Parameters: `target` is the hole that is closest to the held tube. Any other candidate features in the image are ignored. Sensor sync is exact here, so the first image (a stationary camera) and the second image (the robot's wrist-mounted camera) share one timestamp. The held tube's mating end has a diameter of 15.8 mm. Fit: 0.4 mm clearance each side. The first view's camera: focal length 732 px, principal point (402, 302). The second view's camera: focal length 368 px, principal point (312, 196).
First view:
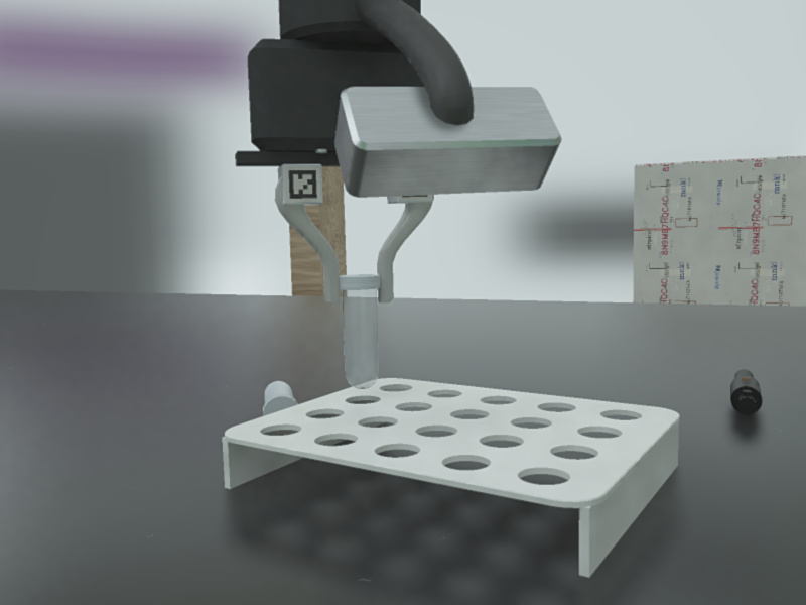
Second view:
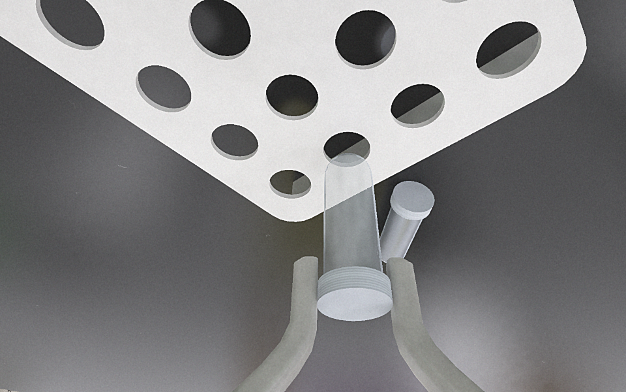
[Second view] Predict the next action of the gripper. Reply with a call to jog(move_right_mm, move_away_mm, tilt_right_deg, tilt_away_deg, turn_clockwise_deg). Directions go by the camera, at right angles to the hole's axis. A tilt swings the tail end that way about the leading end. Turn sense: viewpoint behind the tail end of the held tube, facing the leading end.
jog(0.0, 0.0, 0, 0, 0)
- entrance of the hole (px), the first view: (362, 399)
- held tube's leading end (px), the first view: (362, 388)
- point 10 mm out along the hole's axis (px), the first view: (362, 378)
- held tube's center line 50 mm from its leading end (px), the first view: (359, 281)
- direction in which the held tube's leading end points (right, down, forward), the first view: [0.02, 0.99, 0.11]
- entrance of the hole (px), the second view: (346, 150)
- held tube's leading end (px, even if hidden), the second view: (347, 160)
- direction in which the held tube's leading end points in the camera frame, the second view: [0.03, -0.75, 0.66]
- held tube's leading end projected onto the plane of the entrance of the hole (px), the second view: (346, 150)
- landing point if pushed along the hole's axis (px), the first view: (362, 399)
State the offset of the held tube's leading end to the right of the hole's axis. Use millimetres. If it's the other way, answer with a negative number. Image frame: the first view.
0
